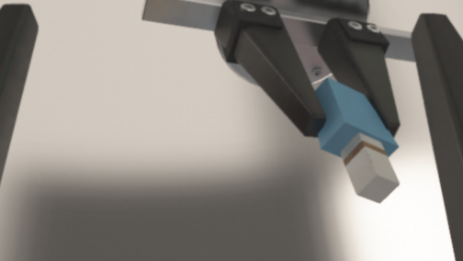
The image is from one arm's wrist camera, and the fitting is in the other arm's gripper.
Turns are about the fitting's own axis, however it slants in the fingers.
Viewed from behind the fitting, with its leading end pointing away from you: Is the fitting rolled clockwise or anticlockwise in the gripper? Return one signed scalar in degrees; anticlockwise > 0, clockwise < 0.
18
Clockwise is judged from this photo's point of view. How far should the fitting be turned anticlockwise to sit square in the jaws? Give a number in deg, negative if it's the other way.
18
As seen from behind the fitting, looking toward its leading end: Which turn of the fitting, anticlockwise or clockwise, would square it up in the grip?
Clockwise
